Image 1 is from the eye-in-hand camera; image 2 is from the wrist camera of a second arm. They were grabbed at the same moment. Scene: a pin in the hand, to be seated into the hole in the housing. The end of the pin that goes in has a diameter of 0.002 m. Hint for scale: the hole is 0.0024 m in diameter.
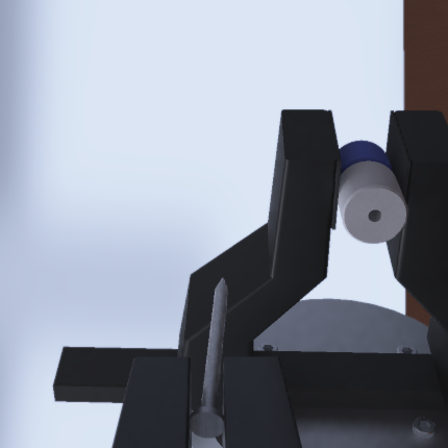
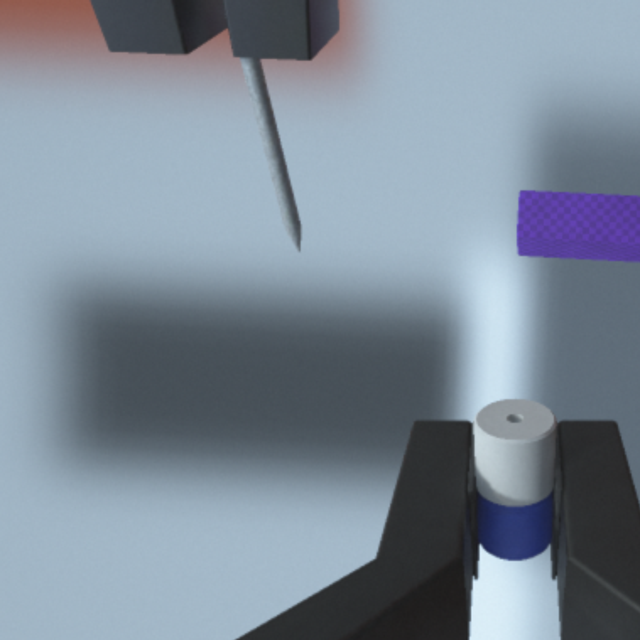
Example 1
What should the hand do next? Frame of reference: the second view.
Tilt the pin's tail end 3.3° to the right and 5.3° further from the camera, pivoting on its tip. Shift the pin 27 mm to the right and 5 mm nearer to the camera. Then slide it straight in.
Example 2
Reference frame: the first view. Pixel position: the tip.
(222, 278)
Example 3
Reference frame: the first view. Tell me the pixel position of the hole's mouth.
(375, 215)
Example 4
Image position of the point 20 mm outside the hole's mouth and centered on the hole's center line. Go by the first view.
(392, 271)
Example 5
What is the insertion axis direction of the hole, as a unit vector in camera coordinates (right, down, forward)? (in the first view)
[0.04, -0.40, 0.91]
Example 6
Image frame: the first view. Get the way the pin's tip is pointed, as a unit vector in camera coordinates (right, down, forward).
[0.08, -0.49, 0.87]
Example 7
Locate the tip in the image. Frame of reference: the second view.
(299, 251)
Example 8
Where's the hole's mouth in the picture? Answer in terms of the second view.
(515, 418)
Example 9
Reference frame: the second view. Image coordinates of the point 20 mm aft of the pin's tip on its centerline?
(254, 75)
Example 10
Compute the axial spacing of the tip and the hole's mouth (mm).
24 mm
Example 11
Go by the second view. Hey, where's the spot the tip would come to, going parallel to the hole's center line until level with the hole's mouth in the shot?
(328, 415)
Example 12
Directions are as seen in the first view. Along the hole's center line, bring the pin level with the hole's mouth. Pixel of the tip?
(225, 210)
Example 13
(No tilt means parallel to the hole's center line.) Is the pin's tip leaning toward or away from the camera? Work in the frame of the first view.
It's leaning toward the camera.
